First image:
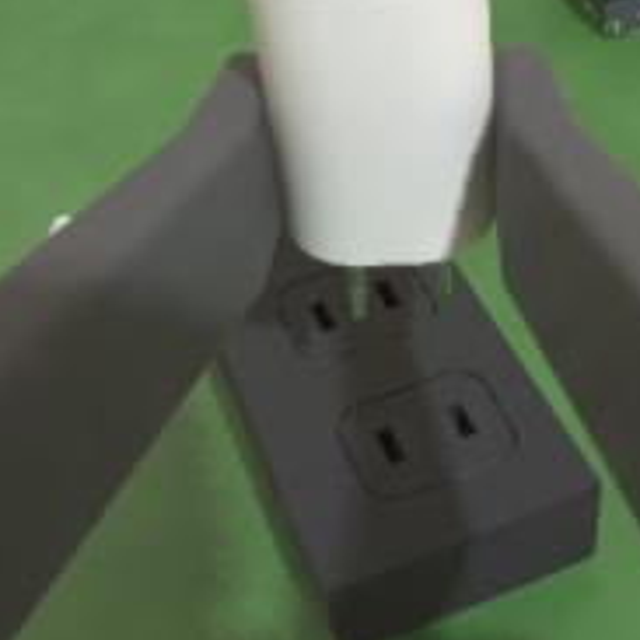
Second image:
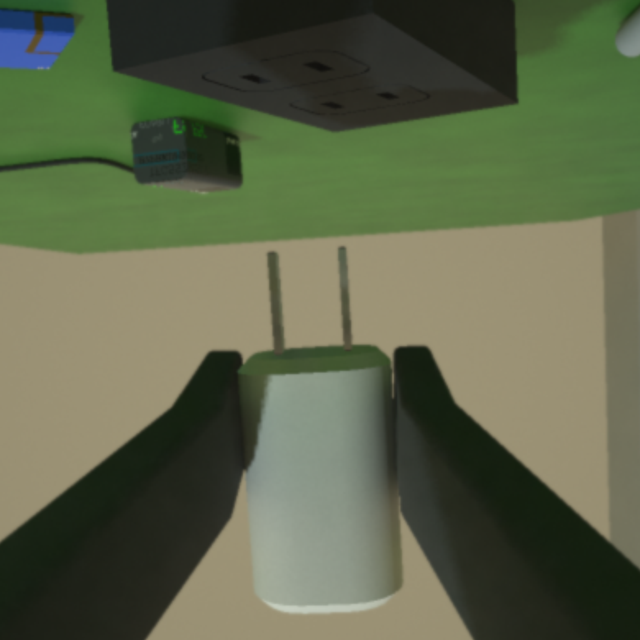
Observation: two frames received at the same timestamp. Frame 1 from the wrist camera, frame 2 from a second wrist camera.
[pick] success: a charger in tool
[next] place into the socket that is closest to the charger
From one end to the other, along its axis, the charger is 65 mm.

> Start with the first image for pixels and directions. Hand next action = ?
Twist the charger 24° counterclockwise, as seen from its rear end. Shift the charger 0.16 cm right and 0.05 cm to the near side. Then push it straight in.
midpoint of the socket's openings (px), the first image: (426, 432)
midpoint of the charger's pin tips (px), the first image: (403, 302)
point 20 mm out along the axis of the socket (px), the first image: (418, 354)
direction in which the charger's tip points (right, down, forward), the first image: [0.10, 0.81, 0.58]
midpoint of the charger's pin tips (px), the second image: (307, 249)
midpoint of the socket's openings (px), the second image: (286, 73)
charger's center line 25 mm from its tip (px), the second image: (316, 385)
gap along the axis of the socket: 3.11 cm
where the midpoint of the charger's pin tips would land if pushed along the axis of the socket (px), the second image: (295, 72)
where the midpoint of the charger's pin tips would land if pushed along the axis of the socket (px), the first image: (416, 431)
